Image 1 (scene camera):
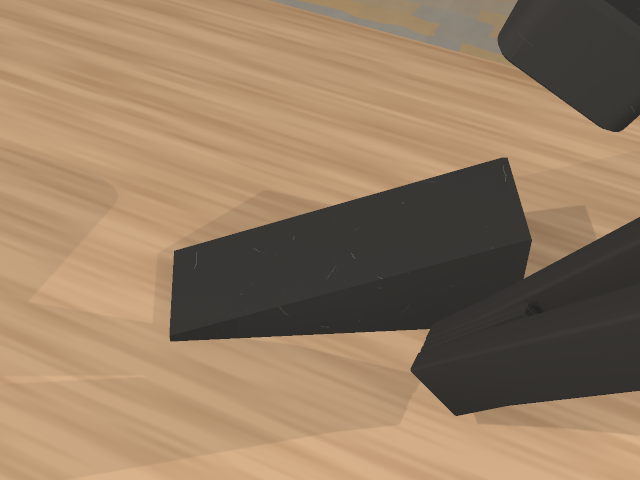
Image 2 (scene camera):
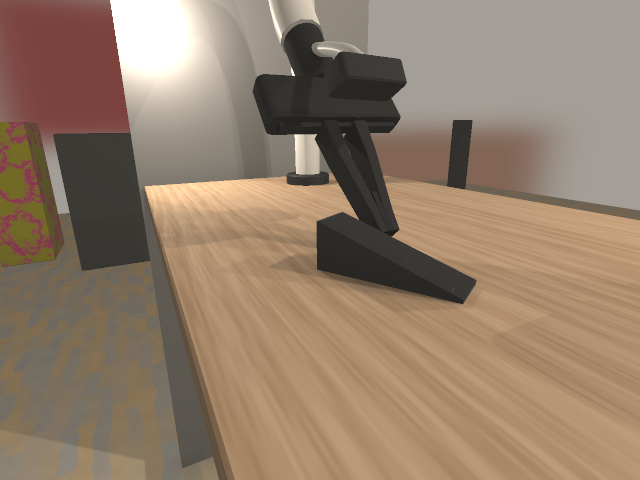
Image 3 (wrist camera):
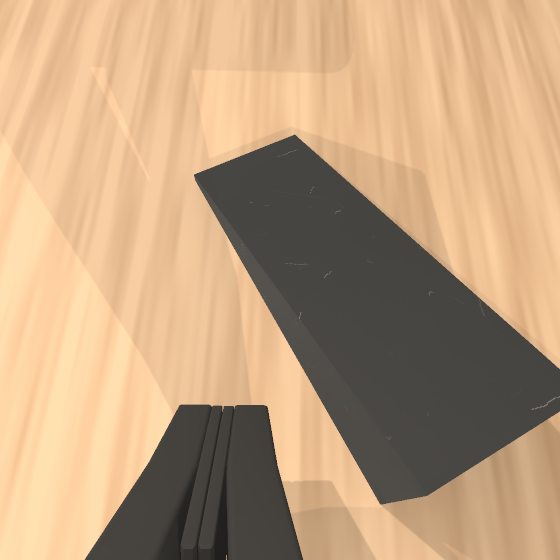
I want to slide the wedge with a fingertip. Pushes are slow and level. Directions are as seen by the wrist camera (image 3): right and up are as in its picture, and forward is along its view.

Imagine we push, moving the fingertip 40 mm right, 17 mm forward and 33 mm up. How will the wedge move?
It slides along with almost no turn.

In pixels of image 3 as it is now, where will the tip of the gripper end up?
(378, 302)

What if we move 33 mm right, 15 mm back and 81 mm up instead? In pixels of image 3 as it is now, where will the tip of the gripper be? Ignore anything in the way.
(375, 74)

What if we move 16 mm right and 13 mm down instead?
(290, 501)

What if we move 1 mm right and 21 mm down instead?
(225, 536)

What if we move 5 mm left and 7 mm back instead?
(199, 457)
